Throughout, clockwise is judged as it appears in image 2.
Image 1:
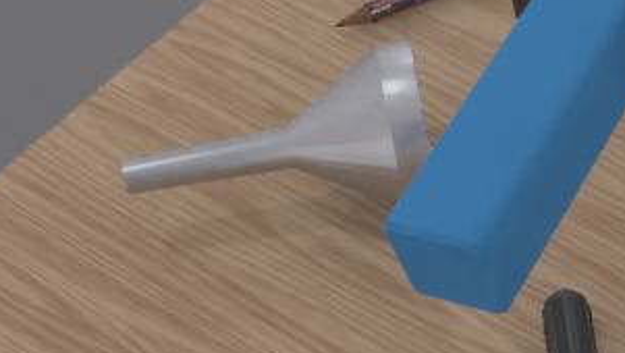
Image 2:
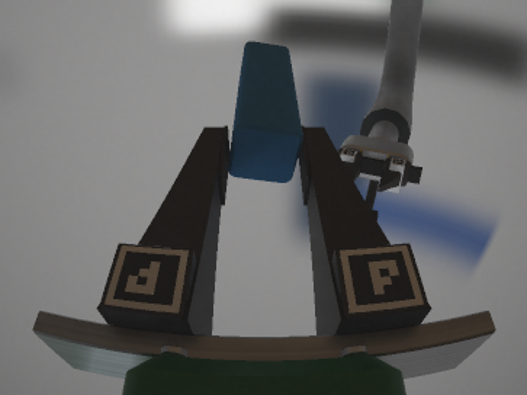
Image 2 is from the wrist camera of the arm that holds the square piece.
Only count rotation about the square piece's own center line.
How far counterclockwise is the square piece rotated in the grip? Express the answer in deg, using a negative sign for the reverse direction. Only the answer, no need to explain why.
-9
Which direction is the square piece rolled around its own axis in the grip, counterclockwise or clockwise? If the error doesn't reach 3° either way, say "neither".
Clockwise
